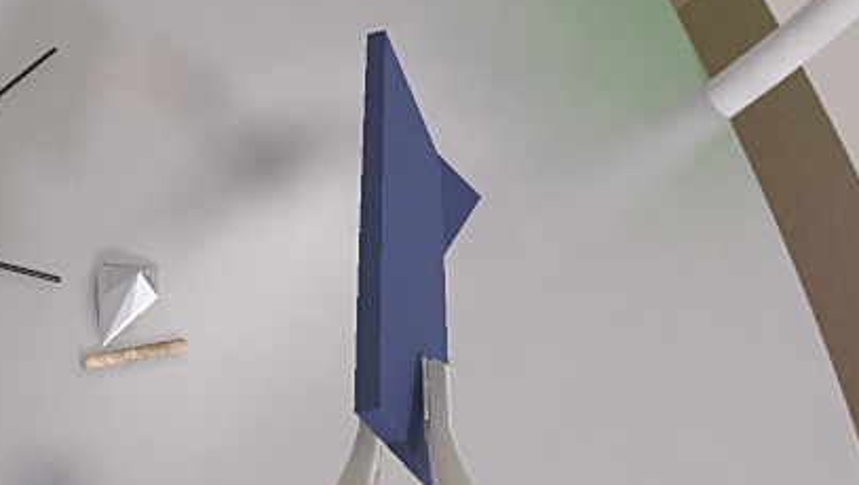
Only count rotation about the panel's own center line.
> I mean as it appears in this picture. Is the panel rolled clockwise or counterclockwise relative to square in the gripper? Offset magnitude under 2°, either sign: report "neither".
Counterclockwise

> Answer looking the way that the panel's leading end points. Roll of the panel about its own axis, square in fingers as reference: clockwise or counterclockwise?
Counterclockwise

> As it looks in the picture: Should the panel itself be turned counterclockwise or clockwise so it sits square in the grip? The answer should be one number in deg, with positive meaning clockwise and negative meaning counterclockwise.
16.9

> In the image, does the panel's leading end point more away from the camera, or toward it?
Away

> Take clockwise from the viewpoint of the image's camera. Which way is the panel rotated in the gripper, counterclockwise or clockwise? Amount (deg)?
Counterclockwise, 16.9°
